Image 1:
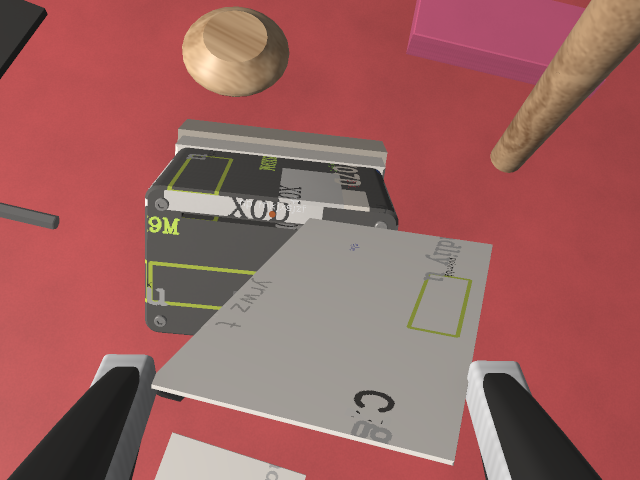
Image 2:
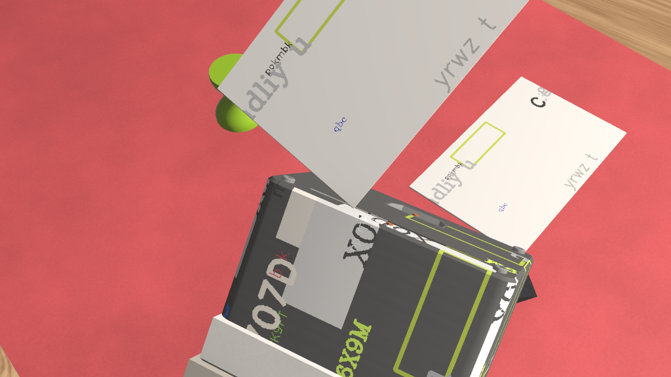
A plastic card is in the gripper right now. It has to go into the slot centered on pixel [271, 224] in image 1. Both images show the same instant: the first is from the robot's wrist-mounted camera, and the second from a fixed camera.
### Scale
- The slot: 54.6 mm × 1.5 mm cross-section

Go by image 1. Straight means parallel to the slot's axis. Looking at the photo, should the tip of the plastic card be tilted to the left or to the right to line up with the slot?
To the left.

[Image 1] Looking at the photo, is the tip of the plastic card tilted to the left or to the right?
To the right.

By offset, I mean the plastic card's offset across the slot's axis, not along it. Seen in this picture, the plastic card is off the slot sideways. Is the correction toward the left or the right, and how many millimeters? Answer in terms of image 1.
Toward the left, 37.3 mm

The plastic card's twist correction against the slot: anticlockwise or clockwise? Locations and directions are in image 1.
The twist correction is clockwise.

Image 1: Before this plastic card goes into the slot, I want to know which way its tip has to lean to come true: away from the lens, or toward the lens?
Toward the lens
